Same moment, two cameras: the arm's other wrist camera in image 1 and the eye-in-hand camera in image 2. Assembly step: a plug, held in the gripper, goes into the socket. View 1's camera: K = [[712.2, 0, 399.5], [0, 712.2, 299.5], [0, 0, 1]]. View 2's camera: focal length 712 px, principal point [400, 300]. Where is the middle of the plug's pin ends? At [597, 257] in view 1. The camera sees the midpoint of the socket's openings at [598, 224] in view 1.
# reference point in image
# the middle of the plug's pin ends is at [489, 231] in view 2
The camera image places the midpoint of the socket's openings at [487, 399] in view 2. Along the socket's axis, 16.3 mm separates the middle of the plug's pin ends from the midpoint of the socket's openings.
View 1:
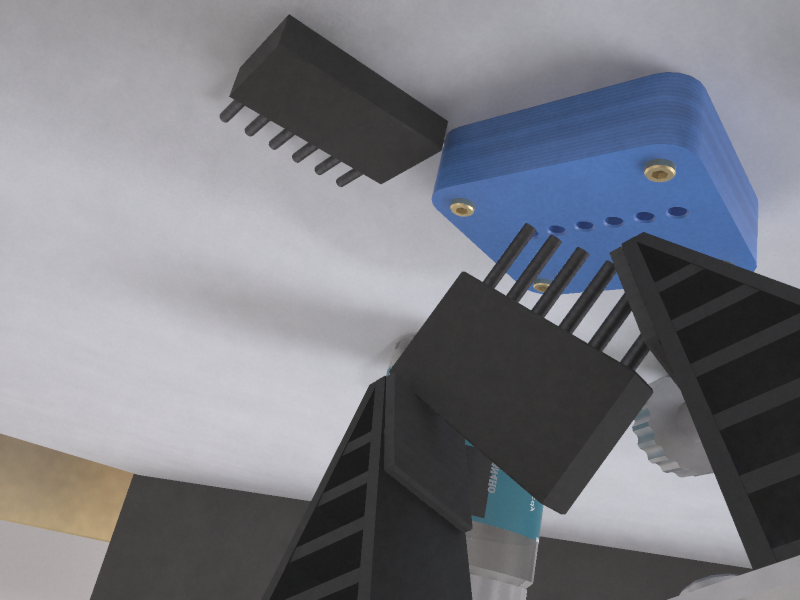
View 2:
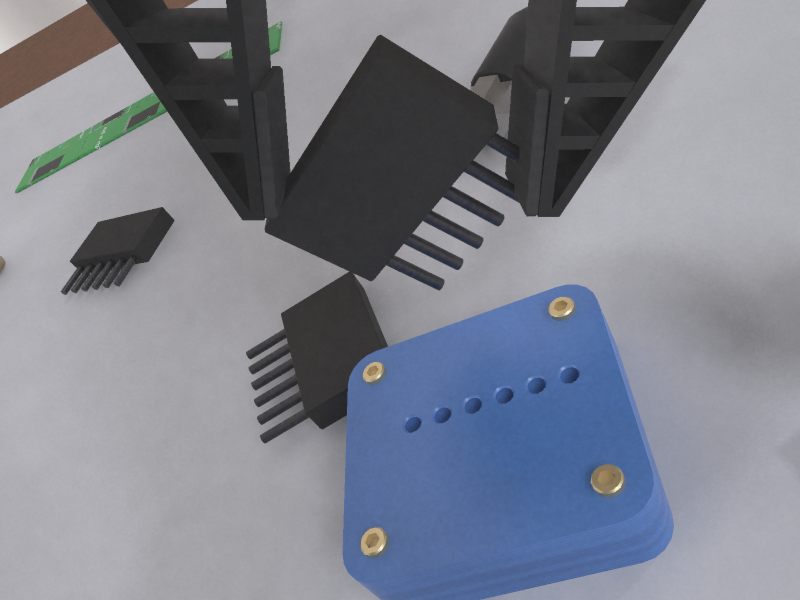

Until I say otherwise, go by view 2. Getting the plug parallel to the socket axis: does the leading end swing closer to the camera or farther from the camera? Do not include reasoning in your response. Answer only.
farther

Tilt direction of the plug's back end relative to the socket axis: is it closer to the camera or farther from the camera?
farther

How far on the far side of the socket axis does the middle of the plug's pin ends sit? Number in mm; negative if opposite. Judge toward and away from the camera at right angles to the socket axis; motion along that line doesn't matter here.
14.3

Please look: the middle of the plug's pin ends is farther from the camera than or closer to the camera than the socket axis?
farther
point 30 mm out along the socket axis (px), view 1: [577, 398]
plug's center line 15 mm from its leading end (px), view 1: [531, 349]
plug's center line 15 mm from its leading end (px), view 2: [406, 187]
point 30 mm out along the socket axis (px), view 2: [399, 268]
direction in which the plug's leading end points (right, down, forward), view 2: [0.84, 0.39, 0.38]
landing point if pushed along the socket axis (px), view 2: [525, 300]
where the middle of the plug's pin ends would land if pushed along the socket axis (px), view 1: [609, 155]
